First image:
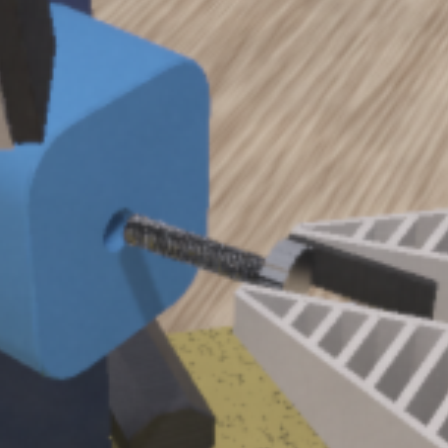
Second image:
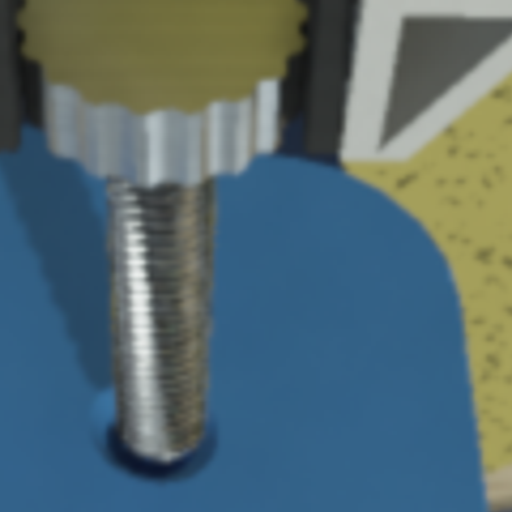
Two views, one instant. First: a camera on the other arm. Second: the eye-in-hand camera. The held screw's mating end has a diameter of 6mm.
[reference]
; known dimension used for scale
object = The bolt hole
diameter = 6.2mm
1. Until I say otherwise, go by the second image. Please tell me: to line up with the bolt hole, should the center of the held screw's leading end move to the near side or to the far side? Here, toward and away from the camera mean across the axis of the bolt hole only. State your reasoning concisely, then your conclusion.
The second image: tip at (160, 424), bolt hole at (154, 428)
The first image: tip at (130, 228), bolt hole at (119, 230)
Let g be the gap along the axis, d the offset away from the second image's camera, and s the offset to the right in the second image
s ≈ 0.4 mm
In the second image it looks 0.3 mm out along the axis: 0.59 g + 0.8 d = 0.3
In the first image it looks -1.3 mm across the axis (down is positive): 0.87 d + 0.49 s = -1.3
Solving: g = 2.8 mm, d = -1.7 mm
So: Far side

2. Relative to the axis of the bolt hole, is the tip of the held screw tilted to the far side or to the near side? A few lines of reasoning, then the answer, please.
If it were straight, the held screw would be seen about 37° from end-on
It's seen about 35° from end-on
Its tail end leans 37 - 35 = 2° to the near side, so its tip points to the far side
So: Far side

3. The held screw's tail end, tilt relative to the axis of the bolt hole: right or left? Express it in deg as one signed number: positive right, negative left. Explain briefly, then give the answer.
Tip at (160, 424)
30 mm back along its center line: (161, 87)
If it were straight, that would be at (261, 92)
The difference has a component of 97.0 px left
At about 19.51 px/mm, that's 97.0 / 19.51 = 5.0 mm
Its tail end leans asin(5.0 / 30) = 10° that way, so its tip points right
So: -10
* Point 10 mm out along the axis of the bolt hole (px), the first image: (159, 250)
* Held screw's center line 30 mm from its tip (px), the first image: (272, 276)
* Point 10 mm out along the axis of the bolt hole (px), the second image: (181, 336)
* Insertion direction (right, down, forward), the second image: [-0.15, 0.54, 0.83]
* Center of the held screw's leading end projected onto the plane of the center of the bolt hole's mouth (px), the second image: (153, 449)
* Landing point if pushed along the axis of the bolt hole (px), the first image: (118, 222)

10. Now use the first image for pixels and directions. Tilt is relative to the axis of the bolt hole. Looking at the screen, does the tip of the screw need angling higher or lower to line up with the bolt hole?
Higher

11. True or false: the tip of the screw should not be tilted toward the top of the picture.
False
